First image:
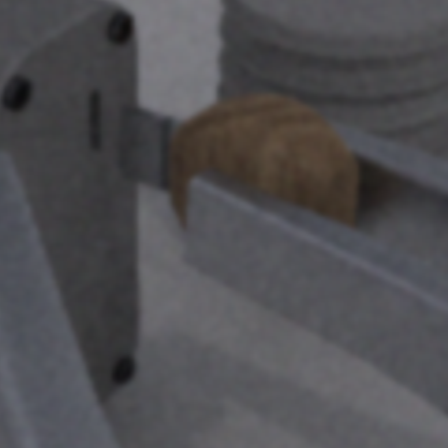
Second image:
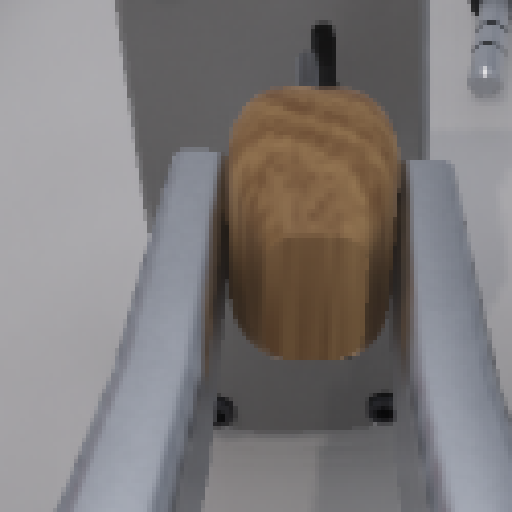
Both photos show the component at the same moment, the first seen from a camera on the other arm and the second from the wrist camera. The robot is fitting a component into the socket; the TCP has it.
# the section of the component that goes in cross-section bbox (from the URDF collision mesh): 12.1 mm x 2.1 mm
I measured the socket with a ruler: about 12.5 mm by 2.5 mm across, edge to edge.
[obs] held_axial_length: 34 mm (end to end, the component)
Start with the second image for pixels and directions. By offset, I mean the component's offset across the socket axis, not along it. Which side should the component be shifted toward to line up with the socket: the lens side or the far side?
the far side
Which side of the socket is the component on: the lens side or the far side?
the lens side
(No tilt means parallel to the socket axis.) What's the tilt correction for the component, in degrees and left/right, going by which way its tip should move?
3° right
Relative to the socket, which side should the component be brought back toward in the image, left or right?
Right
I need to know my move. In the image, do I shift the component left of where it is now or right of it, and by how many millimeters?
Right of it, 1.9 mm
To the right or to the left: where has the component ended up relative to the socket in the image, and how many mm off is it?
To the left, 1.9 mm
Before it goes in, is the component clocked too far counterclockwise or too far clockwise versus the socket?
clockwise
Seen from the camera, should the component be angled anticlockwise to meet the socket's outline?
Yes
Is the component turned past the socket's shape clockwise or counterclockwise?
clockwise
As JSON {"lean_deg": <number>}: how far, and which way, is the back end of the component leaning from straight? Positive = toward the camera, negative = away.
{"lean_deg": 3}
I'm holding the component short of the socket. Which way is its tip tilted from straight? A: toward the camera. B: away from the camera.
B
